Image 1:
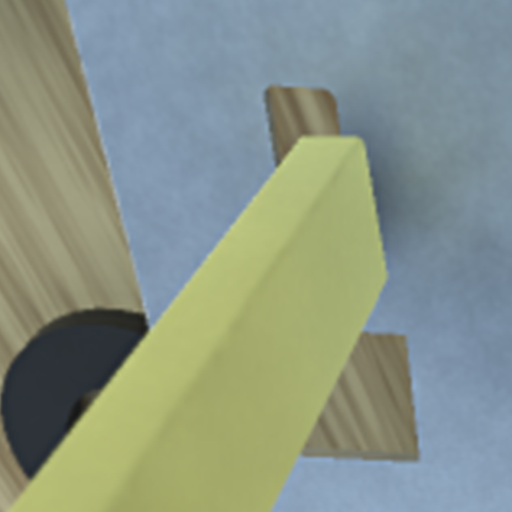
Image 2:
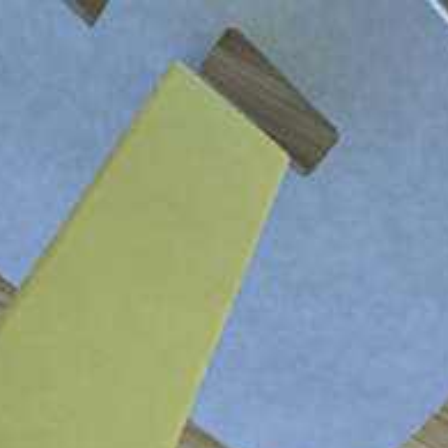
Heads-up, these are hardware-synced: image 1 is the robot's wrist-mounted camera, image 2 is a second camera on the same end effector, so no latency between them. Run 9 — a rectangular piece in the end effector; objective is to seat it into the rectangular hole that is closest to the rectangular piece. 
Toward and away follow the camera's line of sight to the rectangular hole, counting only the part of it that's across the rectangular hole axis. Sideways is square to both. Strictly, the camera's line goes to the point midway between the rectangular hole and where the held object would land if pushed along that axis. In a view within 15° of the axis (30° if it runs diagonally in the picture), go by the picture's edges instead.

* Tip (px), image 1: (344, 212)
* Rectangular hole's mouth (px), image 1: (310, 167)
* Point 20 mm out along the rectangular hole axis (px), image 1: (251, 258)
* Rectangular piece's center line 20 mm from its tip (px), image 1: (285, 307)
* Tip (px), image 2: (220, 133)
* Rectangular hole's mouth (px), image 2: (269, 105)
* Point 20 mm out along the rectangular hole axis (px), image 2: (223, 191)
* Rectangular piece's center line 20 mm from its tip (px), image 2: (171, 226)
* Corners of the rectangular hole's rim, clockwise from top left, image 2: (230, 22), (342, 135), (305, 181), (194, 74)
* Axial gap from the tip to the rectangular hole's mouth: 4 mm
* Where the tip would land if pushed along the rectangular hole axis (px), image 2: (230, 116)
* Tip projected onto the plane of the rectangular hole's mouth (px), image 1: (354, 194)
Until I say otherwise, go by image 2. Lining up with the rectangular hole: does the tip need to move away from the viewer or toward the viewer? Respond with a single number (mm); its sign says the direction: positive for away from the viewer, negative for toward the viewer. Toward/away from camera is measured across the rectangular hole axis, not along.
-3
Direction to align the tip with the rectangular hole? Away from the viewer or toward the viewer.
Toward
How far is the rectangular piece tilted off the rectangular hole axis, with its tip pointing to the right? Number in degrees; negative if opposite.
-1
